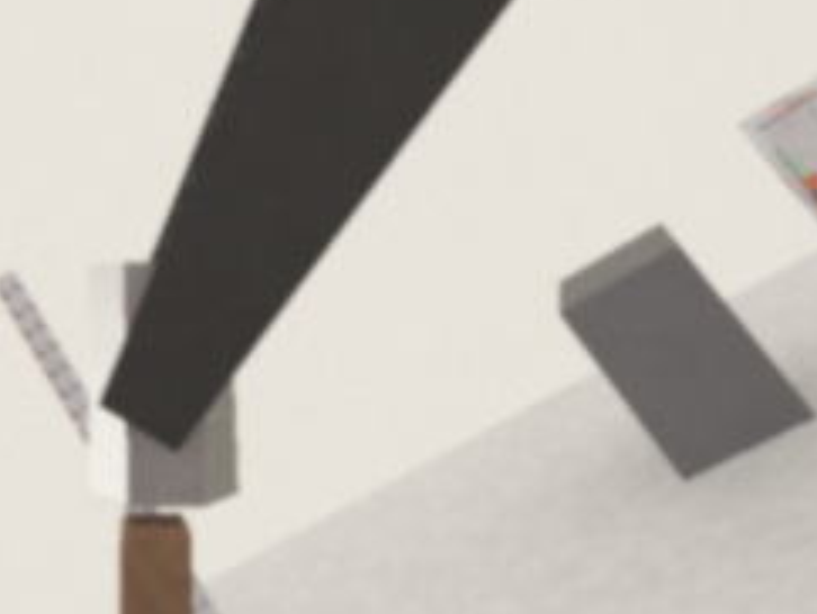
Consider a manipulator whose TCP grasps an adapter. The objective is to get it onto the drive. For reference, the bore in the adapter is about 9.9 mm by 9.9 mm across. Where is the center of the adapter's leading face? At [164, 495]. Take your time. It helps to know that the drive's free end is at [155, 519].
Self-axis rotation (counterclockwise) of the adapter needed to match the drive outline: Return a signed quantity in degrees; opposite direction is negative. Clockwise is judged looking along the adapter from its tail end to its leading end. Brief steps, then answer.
Across its leading end, its midline runs from [109, 489] to [223, 501]
Matched to the drive, that would run from [99, 495] to [229, 494]
So it's rolled about 32° clockwise
Final answer: +32

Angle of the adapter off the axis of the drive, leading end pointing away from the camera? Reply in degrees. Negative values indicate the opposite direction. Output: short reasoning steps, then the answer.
If it were straight, the adapter would be seen about 79° from end-on
It's seen about 80° from end-on
Its tail end leans 80 - 79 = 1° away from the camera, so its leading end points toward the camera
Final answer: -1

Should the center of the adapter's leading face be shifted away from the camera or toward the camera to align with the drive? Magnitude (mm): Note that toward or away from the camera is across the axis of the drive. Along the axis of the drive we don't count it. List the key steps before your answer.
Leading end at [164, 495], drive at [155, 519]
Gap along the axis ≈ 2.6 mm
Pushed straight on, it lands at [164, 514]
Its miss has a component of 4.7 px away from the camera
Scale that way ≈ 1.71 px/mm
Offset = 4.7 / 1.71 = 2.7 mm
Final answer: 2.7 mm toward

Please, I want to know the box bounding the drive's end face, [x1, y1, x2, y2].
[125, 512, 186, 527]

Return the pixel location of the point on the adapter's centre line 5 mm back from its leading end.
[163, 456]

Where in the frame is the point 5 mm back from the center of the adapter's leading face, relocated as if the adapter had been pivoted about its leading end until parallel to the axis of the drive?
[164, 457]

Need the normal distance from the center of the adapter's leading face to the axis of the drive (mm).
3.0
